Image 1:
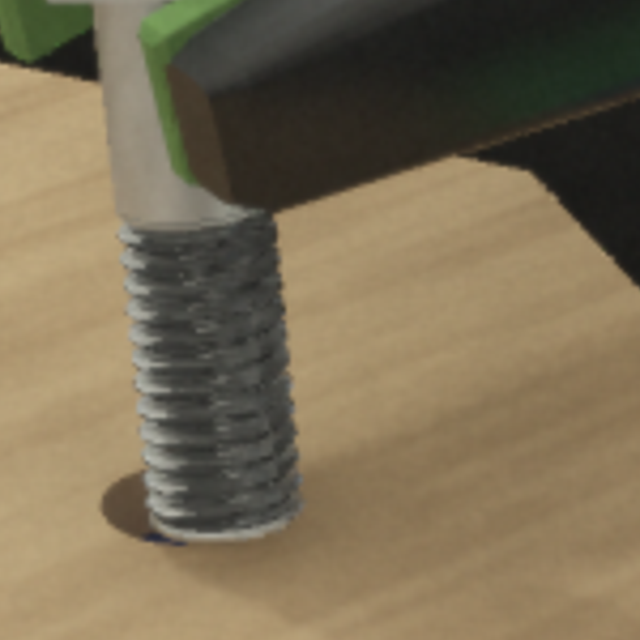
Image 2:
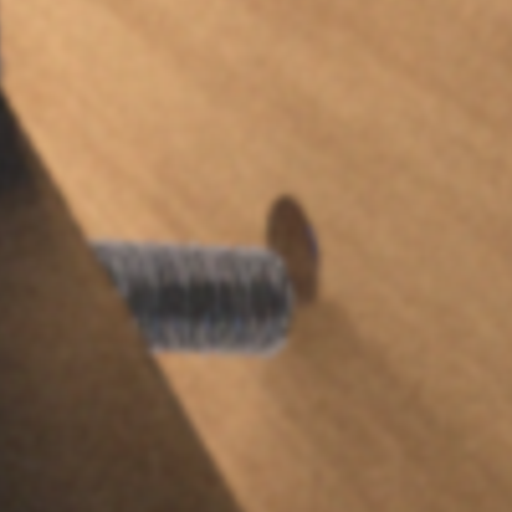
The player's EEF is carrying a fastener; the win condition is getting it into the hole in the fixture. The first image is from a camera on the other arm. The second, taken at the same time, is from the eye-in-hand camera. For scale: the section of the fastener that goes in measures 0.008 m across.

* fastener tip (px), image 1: (226, 515)
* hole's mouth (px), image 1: (180, 504)
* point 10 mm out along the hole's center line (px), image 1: (179, 330)
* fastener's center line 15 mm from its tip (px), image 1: (197, 230)
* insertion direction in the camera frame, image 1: [0.03, 0.85, 0.52]
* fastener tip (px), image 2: (267, 302)
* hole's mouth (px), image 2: (291, 251)
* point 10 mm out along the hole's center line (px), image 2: (169, 265)
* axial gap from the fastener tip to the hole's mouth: 1.4 mm
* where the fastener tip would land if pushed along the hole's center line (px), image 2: (284, 300)
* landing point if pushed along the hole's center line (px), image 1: (226, 539)

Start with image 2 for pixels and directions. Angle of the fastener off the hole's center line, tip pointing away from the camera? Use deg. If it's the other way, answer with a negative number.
6

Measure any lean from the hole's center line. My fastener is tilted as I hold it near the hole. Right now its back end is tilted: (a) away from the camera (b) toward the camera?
b

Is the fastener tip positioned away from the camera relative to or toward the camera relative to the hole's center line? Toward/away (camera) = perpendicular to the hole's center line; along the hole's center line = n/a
away

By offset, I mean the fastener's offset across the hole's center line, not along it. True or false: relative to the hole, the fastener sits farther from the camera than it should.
True

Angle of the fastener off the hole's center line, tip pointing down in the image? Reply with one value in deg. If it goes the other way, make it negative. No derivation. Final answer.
8

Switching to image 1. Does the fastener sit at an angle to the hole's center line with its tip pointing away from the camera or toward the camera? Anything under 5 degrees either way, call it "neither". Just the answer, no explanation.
toward

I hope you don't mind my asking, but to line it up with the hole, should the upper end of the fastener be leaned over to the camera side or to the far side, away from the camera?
Camera side

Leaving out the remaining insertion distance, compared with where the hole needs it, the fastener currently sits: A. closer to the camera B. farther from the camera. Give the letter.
A

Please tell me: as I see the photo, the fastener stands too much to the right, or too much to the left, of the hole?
Too much to the right

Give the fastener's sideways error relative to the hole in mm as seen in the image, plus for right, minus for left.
+2.3 mm
